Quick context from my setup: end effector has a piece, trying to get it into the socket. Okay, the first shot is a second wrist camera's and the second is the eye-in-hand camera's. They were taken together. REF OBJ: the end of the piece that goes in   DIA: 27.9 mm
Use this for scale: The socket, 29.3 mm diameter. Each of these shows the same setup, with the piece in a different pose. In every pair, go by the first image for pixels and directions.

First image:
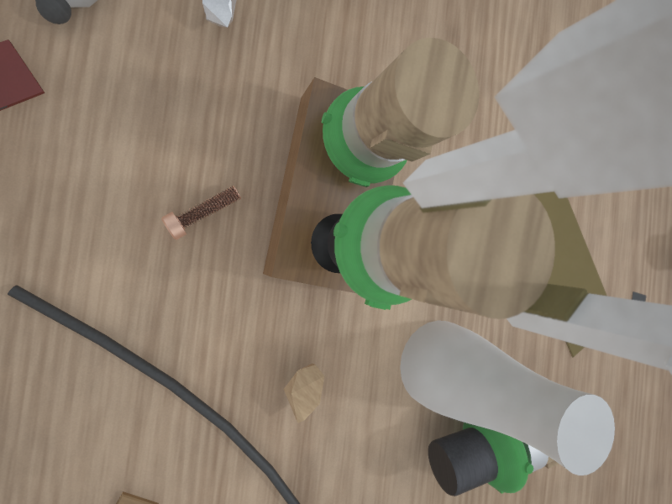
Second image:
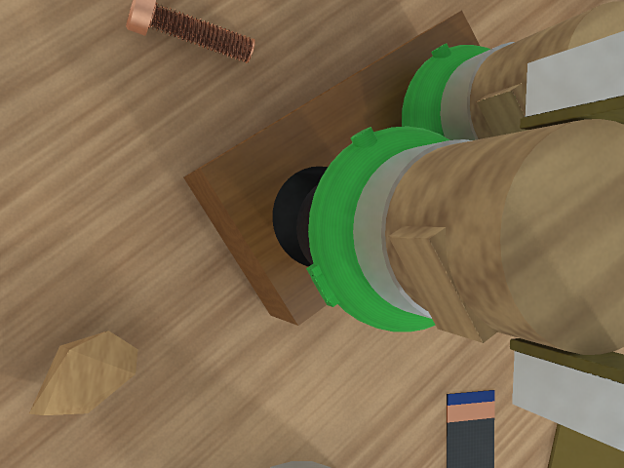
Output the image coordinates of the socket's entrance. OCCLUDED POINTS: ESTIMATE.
(339, 243)

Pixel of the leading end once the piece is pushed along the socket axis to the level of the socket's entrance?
(347, 244)

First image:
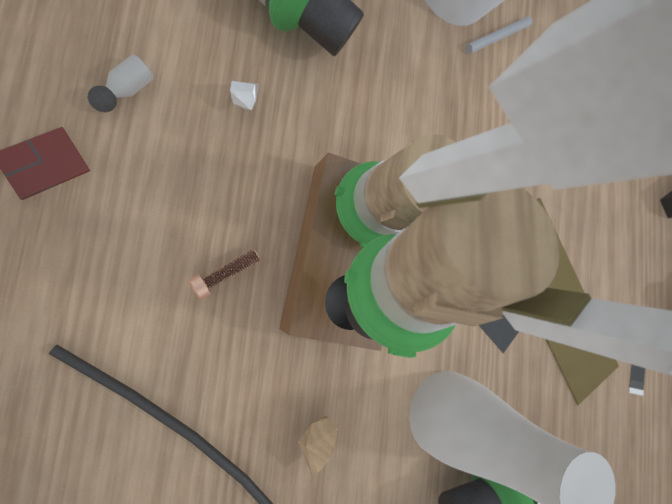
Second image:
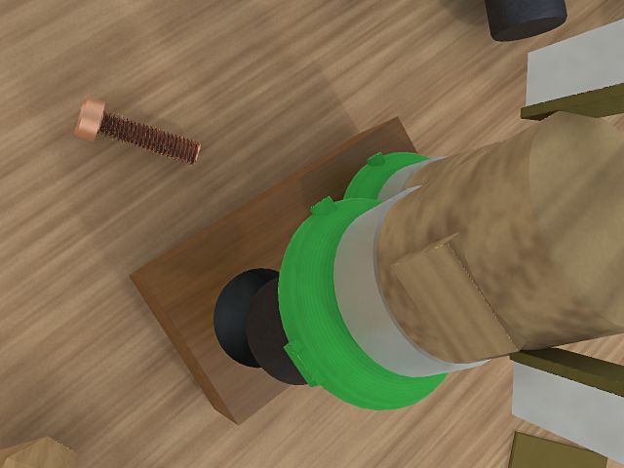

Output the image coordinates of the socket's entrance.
(351, 301)

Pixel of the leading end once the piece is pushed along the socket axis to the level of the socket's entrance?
(352, 305)

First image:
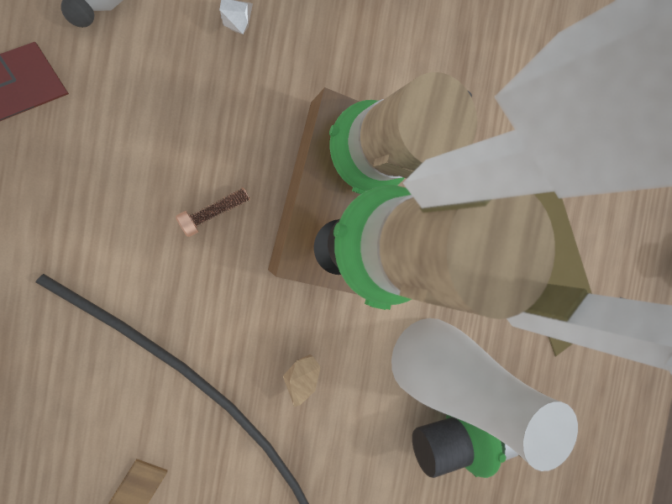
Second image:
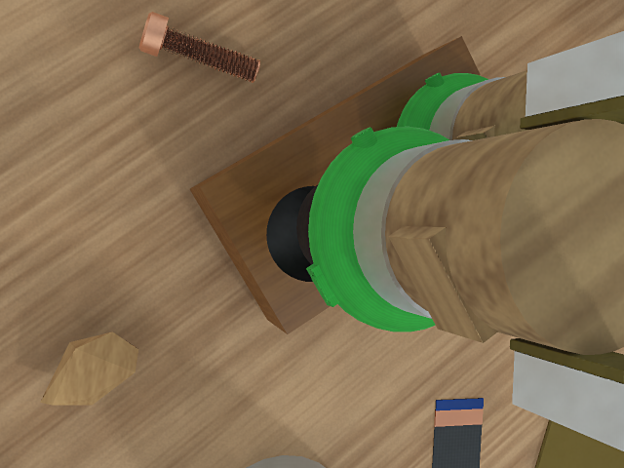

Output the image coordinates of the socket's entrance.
(340, 247)

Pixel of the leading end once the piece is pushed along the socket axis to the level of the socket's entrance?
(339, 240)

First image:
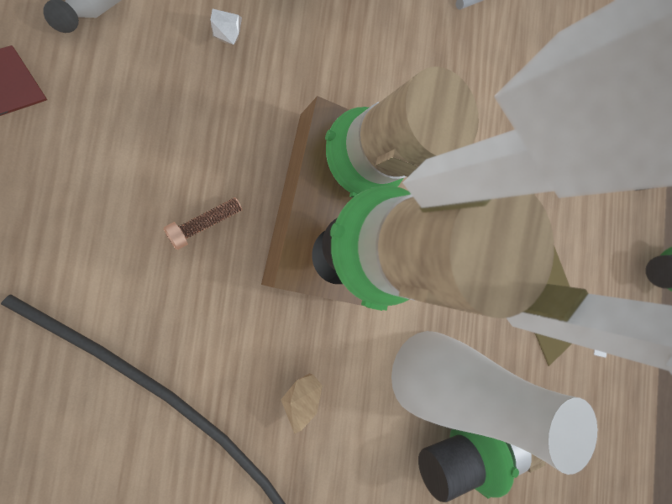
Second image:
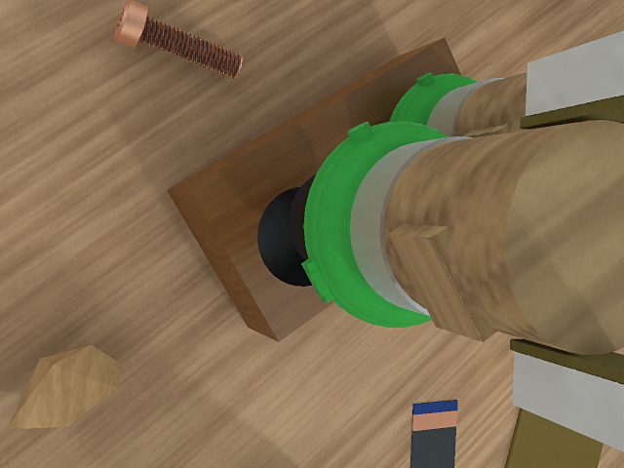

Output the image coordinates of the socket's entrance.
(339, 255)

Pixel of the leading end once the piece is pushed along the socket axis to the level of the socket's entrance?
(335, 245)

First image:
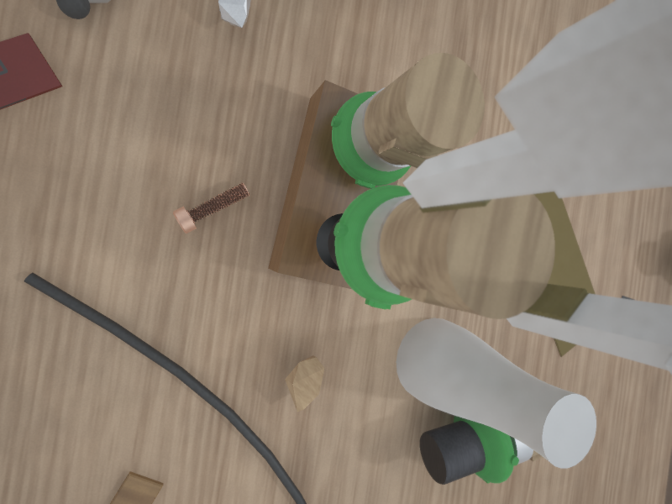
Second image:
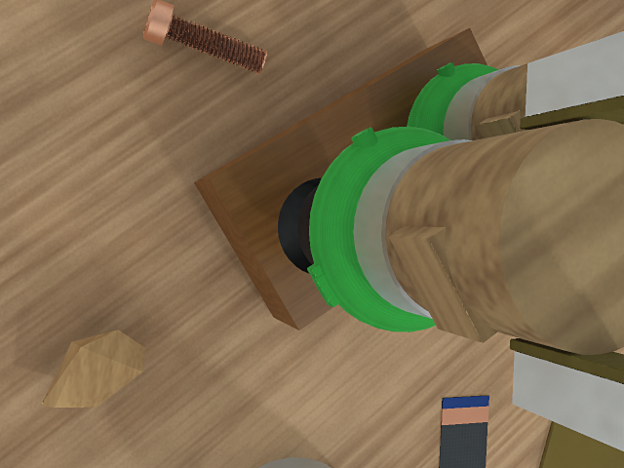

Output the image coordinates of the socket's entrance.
(343, 242)

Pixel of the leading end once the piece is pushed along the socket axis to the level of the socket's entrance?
(342, 242)

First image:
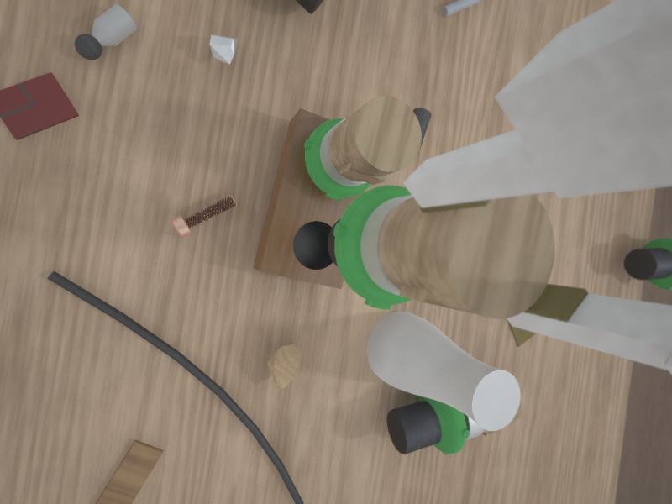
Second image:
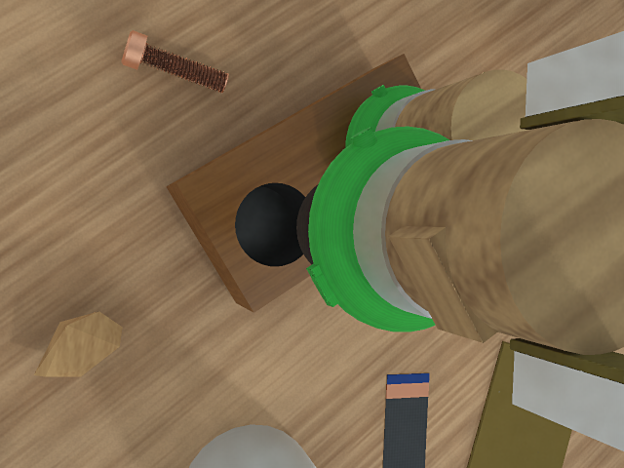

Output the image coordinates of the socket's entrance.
(316, 245)

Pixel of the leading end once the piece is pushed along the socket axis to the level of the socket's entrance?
(320, 242)
